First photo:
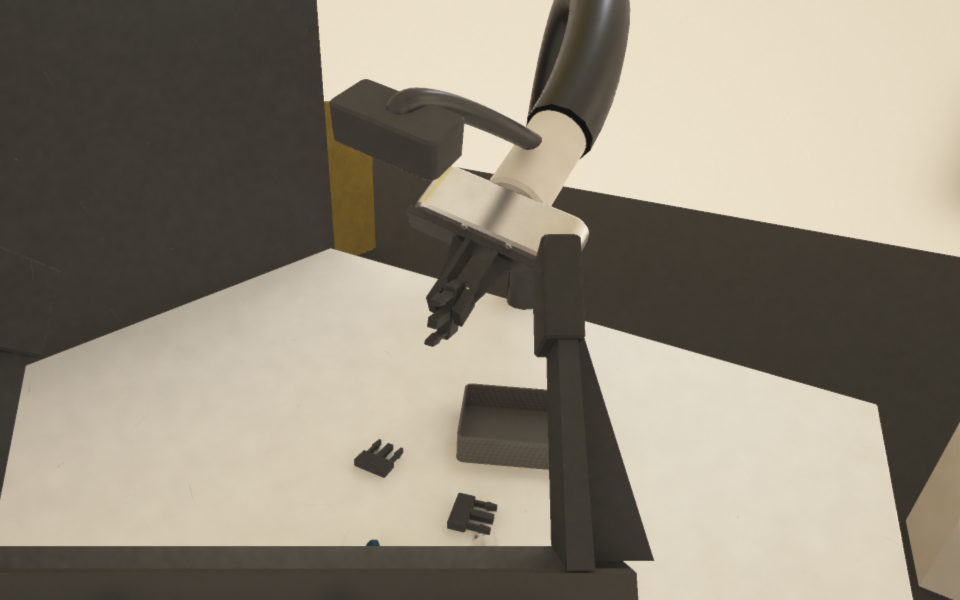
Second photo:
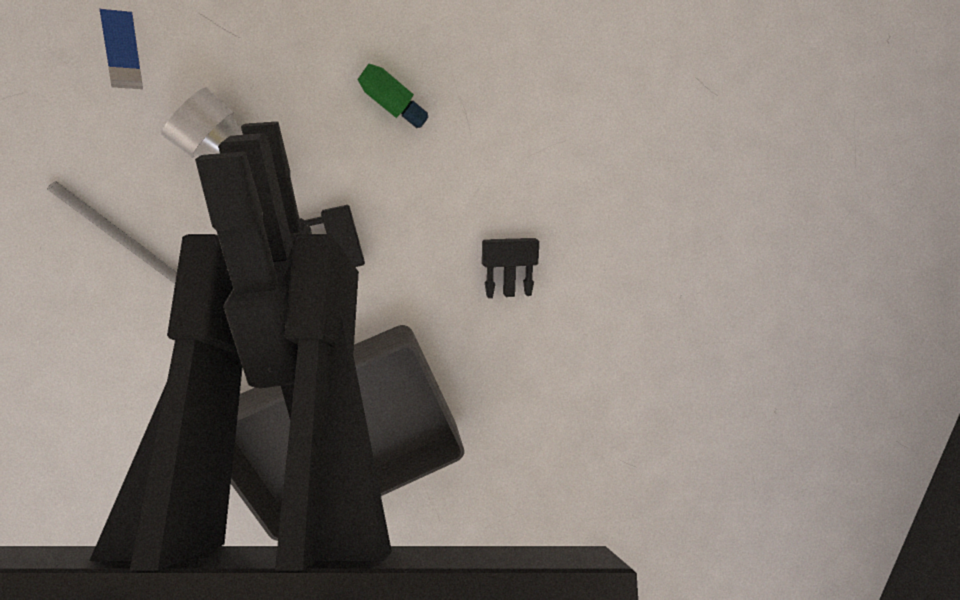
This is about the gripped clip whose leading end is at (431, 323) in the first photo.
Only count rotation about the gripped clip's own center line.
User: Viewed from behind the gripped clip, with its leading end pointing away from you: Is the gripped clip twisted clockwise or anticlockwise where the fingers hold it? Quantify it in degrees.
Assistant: clockwise, 9°
